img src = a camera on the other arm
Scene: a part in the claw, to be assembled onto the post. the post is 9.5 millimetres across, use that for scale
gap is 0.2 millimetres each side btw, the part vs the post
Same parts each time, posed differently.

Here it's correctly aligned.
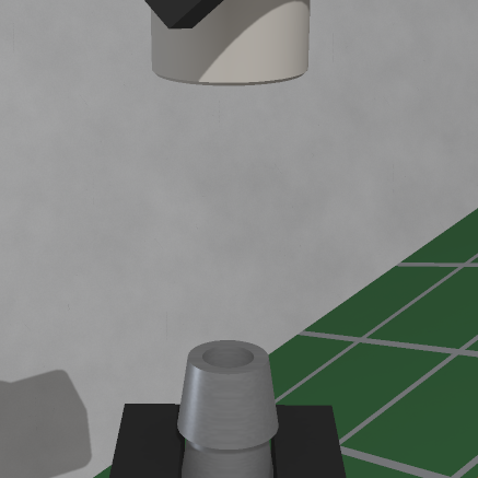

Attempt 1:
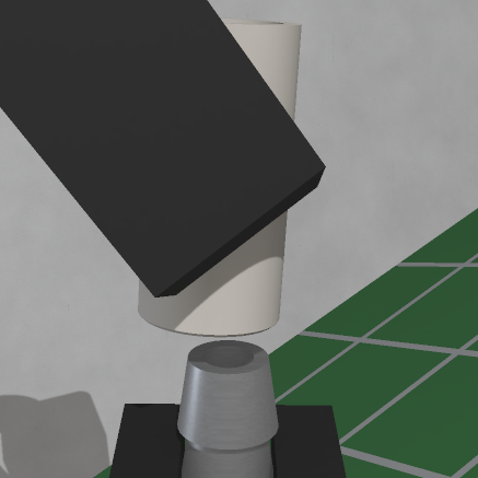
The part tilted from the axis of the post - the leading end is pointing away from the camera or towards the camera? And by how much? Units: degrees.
Towards, 5.7 degrees
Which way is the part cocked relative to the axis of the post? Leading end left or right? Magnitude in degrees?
Left, 3.2 degrees
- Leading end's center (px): (208, 315)
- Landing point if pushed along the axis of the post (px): (208, 352)
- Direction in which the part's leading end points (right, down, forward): [-0.05, 0.96, 0.28]

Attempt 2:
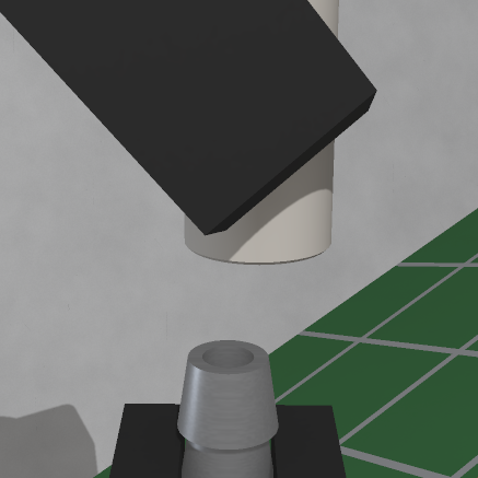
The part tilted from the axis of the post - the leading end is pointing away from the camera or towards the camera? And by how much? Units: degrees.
Towards, 2.5 degrees
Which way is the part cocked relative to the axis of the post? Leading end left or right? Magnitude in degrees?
Right, 0.4 degrees
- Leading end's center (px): (257, 243)
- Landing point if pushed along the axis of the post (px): (255, 354)
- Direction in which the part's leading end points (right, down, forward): [0.01, 0.94, 0.33]
